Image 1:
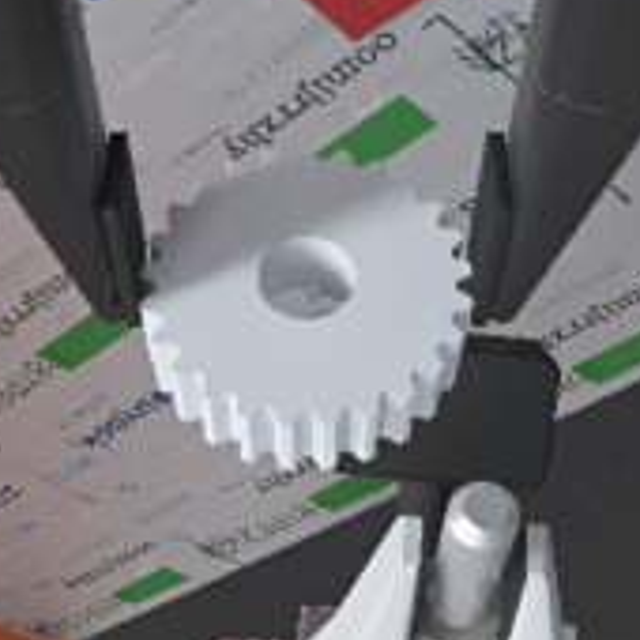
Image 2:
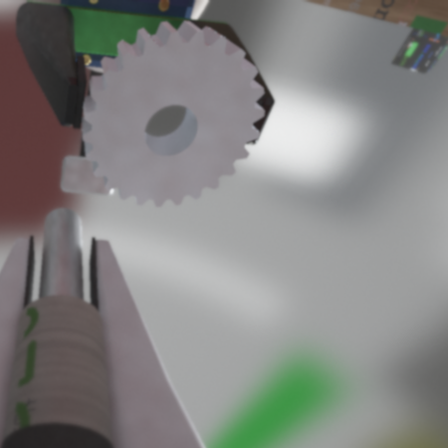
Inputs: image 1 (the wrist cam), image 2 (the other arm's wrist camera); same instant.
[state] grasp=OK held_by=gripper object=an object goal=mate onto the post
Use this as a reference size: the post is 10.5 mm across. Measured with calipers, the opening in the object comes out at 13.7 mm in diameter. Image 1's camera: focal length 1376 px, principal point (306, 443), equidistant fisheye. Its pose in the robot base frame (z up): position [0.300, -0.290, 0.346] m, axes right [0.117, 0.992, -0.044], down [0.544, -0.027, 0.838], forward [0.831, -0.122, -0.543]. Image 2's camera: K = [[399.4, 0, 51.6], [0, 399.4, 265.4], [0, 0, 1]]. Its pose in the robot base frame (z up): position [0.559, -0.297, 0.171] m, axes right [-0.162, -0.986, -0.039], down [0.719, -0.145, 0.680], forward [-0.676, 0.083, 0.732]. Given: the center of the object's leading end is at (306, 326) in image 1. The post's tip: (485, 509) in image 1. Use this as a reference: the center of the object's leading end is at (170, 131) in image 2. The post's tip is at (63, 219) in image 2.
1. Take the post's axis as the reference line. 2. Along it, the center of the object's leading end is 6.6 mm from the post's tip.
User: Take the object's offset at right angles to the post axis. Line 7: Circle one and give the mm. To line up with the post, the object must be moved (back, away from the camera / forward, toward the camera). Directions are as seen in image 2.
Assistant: Back, away from the camera, 16.1 mm
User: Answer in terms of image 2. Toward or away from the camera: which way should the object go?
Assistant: Away from the camera
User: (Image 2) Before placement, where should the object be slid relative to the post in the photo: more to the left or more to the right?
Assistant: It should be slid more to the left.
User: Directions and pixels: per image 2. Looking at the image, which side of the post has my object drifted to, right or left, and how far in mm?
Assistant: Right, 33.1 mm
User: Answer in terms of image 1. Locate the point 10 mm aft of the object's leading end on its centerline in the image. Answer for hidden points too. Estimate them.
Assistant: (306, 290)
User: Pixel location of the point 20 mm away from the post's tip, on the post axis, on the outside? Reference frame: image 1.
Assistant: (503, 449)
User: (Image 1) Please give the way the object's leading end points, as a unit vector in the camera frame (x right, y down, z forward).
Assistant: [0.00, 0.44, 0.90]
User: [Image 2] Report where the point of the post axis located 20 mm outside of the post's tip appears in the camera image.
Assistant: (63, 186)
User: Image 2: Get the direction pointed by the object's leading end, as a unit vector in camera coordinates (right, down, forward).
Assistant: [-0.03, 0.64, -0.77]
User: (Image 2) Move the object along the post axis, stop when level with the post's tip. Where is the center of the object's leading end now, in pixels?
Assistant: (176, 141)
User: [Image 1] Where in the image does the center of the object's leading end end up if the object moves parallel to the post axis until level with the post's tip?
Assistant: (306, 349)
